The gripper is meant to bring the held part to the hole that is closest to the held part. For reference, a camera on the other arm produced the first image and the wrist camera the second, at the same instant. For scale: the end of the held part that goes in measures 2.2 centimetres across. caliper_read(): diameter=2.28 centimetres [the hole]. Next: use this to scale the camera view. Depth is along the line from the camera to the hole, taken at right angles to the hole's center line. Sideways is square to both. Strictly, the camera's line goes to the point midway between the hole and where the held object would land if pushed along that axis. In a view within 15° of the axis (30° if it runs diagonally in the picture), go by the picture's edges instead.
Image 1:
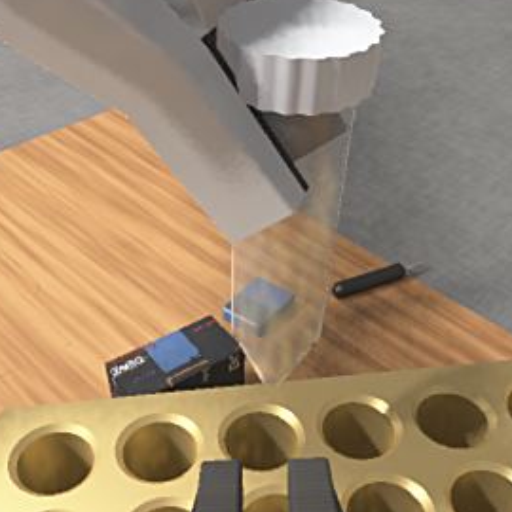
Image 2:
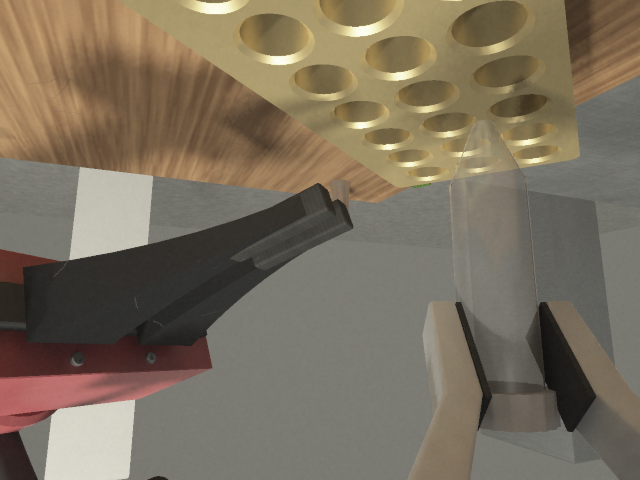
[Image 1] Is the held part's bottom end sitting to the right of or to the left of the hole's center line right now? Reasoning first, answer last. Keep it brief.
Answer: Tip at [272, 379], hole at [261, 436]
Gap along the axis ≈ 30.3 mm
Pushed straight in, it lands at [266, 446]
Its miss has a component of 6.3 px to the right
Scale that way ≈ 3.3 px/mm
Offset = 6.3 / 3.3 = 1.9 mm
So: right
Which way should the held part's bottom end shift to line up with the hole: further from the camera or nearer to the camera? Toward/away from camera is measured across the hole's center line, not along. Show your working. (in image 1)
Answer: Image 1: tip at [272, 379], hole at [261, 436]
Image 2: tip at [482, 123], hole at [489, 30]
Let g be the gap along the axis, d the offset away from image 1's camera, and s the offset to the right in image 1
s ≈ 1.9 mm
In image 1 it looks 15.4 mm out along the axis: 0.61 g + 0.79 d - 0.01 s = 15.4
In image 2 it looks 26.0 mm out along the axis: 0.83 g + 0.04 d + 0.56 s = 26.0
Solving: g = 30.2 mm, d = -3.8 mm
So: further
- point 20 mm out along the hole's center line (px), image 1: [264, 393]
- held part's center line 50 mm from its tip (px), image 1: [284, 217]
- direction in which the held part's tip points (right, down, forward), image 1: [-0.02, 0.65, 0.76]
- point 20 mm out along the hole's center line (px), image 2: [493, 88]
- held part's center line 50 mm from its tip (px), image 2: [494, 284]
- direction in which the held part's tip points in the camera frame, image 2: [0.00, -0.98, 0.19]
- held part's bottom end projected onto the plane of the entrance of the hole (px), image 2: [476, 36]
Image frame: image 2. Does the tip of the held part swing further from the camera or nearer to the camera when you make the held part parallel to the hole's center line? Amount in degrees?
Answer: 0°
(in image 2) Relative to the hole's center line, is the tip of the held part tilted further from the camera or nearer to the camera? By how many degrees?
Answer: 0°
